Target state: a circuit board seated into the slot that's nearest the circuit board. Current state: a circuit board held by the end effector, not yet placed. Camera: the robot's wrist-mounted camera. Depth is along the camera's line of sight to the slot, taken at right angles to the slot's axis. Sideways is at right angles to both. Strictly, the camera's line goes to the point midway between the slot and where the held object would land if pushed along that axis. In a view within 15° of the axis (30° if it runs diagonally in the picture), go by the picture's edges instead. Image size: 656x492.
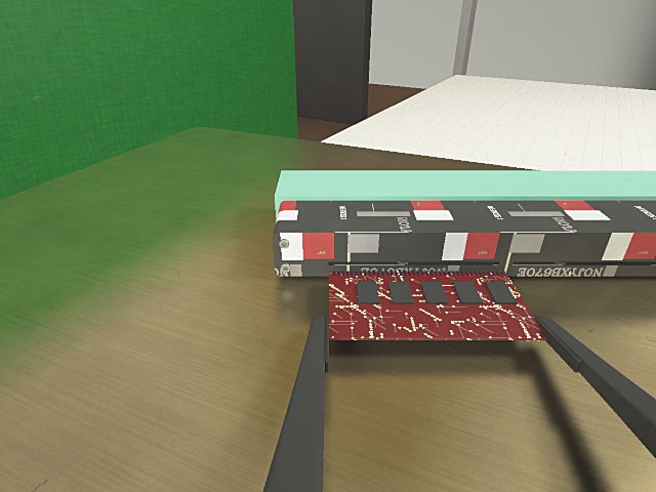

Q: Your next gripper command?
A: It's lined up and straight, so slide it straight in.
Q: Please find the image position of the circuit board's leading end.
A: (416, 272)
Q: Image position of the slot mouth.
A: (413, 263)
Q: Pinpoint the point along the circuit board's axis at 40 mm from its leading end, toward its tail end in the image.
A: (435, 331)
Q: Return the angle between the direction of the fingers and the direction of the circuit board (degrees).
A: 13°
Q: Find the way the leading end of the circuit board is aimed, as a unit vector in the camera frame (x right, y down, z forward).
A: [0.00, -0.52, 0.86]
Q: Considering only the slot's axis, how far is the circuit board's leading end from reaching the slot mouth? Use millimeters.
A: 7 mm
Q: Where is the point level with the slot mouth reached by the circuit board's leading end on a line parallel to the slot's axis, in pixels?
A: (413, 263)
